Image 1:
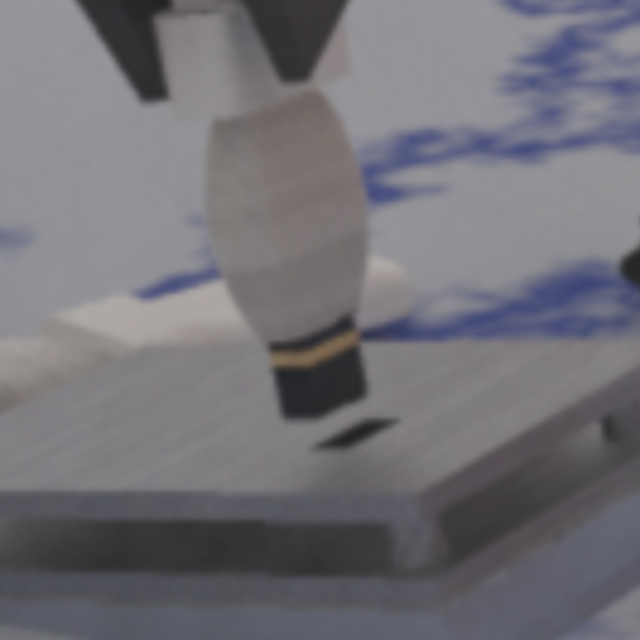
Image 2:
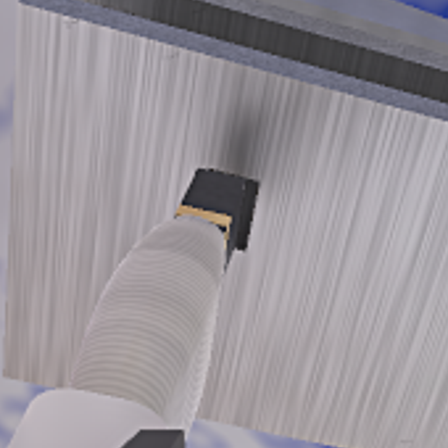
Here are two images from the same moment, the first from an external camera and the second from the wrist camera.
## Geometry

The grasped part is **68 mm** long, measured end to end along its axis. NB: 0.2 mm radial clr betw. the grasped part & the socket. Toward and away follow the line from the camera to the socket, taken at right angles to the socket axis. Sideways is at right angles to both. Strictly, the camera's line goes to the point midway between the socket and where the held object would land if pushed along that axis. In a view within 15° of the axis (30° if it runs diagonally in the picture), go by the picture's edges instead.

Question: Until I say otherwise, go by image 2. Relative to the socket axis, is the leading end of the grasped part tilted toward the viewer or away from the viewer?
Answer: toward

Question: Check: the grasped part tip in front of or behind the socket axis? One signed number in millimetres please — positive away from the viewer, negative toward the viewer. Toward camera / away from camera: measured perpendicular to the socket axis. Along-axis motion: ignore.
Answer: -3.5

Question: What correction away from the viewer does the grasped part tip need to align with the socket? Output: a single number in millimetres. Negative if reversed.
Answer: +3.5
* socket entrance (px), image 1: [355, 434]
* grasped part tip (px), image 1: [326, 408]
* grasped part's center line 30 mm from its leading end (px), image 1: [265, 99]
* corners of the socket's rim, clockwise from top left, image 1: [309, 449], [363, 420], [400, 420], [346, 449]
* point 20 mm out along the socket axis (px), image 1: [311, 234]
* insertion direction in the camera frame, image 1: [0.15, 0.95, 0.29]
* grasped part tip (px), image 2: [217, 206]
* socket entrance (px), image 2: [226, 210]
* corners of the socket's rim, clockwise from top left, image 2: [208, 169], [257, 182], [244, 249], [196, 238]
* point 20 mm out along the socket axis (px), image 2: [160, 363]
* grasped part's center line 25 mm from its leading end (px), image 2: [122, 425]
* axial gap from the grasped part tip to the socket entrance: 3.8 mm
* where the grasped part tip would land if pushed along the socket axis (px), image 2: [229, 181]
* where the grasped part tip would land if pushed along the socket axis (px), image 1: [334, 446]
